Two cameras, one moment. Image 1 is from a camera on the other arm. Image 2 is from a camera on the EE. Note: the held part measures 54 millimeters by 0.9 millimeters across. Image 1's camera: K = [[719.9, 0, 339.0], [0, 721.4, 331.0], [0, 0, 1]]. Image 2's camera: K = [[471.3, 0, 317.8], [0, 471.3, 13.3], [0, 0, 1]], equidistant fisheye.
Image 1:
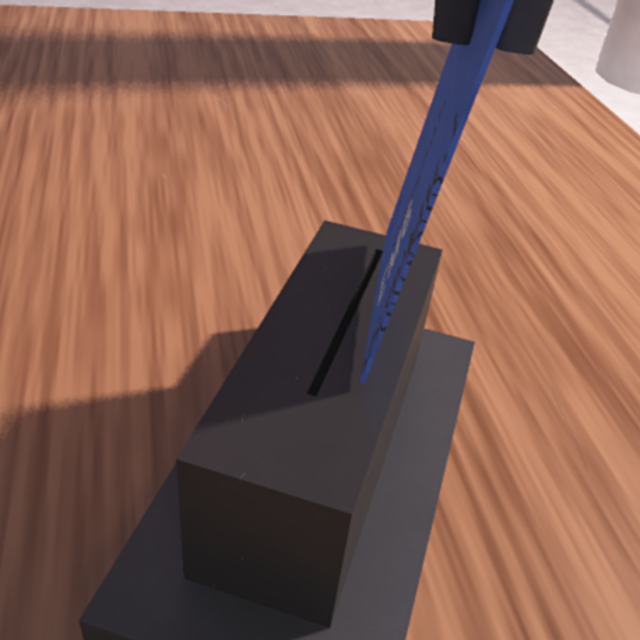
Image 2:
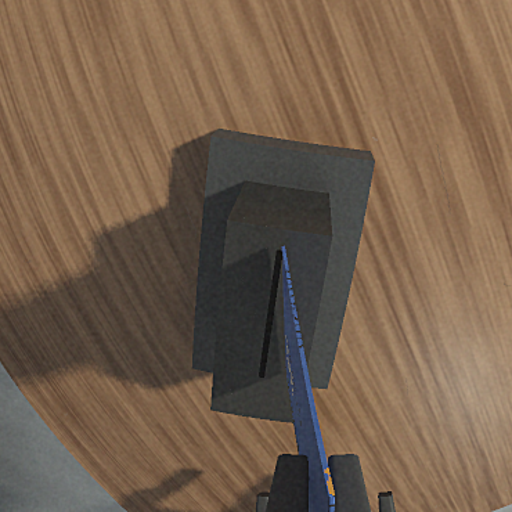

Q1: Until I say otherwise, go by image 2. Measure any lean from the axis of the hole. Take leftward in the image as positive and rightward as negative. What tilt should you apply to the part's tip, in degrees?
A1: -8°

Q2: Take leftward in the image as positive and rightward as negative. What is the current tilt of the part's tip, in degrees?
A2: 8°

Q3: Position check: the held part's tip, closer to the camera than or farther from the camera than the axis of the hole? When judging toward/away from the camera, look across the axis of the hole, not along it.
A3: Closer

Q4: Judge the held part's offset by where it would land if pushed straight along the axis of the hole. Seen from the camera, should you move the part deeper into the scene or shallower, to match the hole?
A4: Deeper

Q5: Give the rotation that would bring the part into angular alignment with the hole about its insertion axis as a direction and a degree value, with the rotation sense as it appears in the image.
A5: clockwise 8 deg

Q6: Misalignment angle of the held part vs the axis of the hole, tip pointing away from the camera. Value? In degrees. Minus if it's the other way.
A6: -1

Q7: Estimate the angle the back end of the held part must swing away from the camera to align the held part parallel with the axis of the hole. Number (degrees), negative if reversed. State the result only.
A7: -1
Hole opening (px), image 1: [350, 313]
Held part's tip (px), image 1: [376, 298]
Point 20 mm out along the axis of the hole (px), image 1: [361, 237]
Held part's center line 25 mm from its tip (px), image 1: [410, 206]
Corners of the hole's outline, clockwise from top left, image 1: [375, 249], [383, 251], [316, 395], [306, 392]
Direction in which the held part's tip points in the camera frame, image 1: [-0.23, 0.71, 0.67]
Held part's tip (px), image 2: [285, 316]
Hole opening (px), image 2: [269, 320]
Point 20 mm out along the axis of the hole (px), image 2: [263, 357]
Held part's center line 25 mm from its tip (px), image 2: [293, 367]
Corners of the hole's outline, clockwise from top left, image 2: [276, 250], [283, 251], [264, 377], [258, 376]
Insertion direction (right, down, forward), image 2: [0.00, 0.03, 1.00]
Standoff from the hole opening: 2.6 mm
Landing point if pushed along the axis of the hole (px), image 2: [285, 312]
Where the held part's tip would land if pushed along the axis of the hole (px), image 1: [375, 307]

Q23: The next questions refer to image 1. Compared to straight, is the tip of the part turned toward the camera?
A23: No

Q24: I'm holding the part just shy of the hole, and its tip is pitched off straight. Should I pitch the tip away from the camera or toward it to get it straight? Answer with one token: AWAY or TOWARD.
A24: TOWARD
